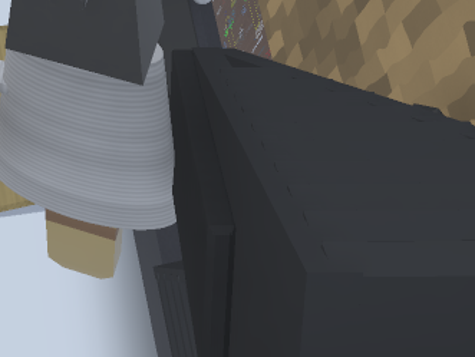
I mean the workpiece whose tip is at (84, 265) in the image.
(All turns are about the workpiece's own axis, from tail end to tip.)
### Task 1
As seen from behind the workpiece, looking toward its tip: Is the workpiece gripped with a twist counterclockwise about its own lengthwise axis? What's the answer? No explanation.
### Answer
no
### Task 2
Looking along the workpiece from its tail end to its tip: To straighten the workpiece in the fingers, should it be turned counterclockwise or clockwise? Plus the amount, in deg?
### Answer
counterclockwise, 18°
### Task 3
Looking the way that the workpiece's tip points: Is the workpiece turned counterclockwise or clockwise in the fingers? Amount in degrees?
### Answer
clockwise, 18°
